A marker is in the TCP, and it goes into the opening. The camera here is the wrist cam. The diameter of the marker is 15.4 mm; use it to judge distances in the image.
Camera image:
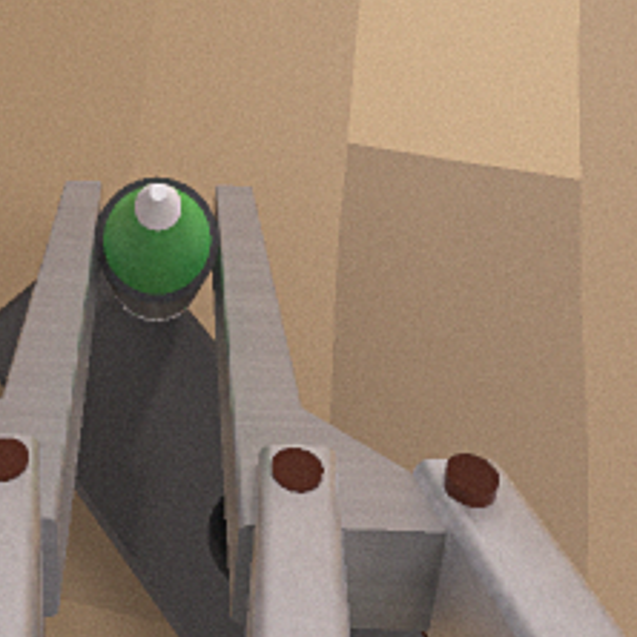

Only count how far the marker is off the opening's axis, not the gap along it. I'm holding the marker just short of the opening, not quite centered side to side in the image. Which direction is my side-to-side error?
Leftward.
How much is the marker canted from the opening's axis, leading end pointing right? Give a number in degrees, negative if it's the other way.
-6.3
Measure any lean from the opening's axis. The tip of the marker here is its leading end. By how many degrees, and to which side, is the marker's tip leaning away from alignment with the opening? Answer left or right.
6.3 degrees, left
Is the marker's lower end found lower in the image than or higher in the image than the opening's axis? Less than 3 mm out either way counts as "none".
higher
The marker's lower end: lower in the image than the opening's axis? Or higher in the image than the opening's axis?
higher
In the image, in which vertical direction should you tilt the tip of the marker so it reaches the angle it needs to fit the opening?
Down
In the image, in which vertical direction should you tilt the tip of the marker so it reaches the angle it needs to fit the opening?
Down
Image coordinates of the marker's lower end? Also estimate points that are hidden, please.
(155, 275)
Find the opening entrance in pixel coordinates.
(255, 535)
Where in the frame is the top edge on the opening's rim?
(253, 482)
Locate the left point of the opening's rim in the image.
(207, 535)
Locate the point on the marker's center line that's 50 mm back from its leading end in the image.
(156, 240)
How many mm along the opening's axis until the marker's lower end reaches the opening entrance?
Unclear when looking along the axis: probably 0 to 15 mm. A look from the side would settle it.
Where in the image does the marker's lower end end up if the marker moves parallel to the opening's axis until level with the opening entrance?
(162, 286)
